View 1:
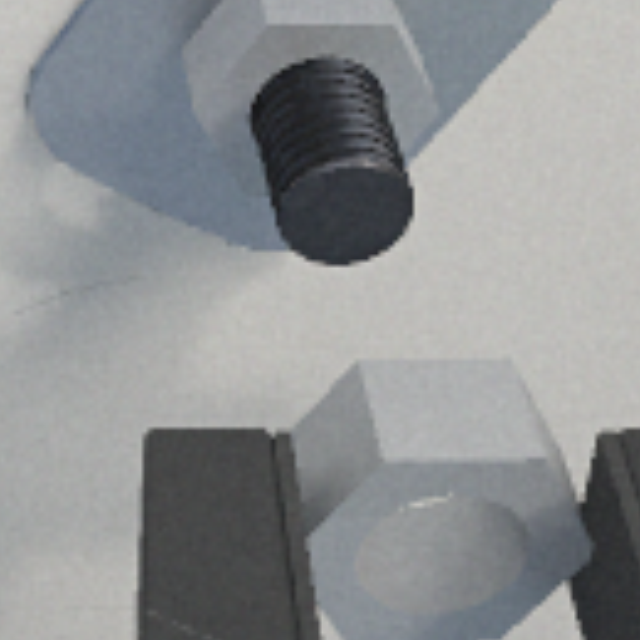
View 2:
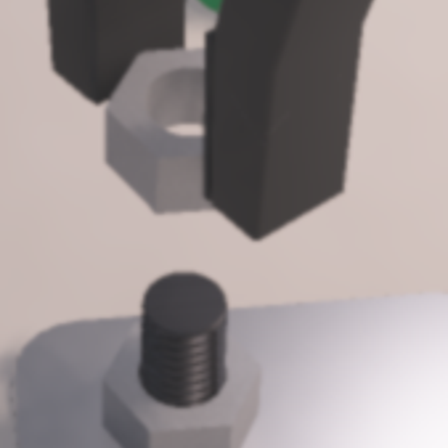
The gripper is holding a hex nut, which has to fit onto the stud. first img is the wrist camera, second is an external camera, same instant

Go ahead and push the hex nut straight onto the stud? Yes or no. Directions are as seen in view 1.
Yes. It's lined up and straight, so guide it straight on.
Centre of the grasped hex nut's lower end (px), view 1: [413, 451]
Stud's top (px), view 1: [347, 216]
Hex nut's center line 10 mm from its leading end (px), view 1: [442, 553]
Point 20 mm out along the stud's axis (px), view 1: [394, 382]
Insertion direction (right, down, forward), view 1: [-0.06, -0.62, 0.79]
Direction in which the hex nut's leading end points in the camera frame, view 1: [-0.05, -0.62, 0.79]
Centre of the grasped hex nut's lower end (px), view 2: [190, 158]
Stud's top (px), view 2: [185, 301]
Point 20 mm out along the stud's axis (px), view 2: [188, 197]
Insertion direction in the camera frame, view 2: [-0.02, 0.81, 0.58]
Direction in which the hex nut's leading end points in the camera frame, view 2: [-0.02, 0.81, 0.58]
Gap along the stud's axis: 27.3 mm
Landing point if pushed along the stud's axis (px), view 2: [185, 301]
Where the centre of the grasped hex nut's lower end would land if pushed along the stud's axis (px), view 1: [347, 216]
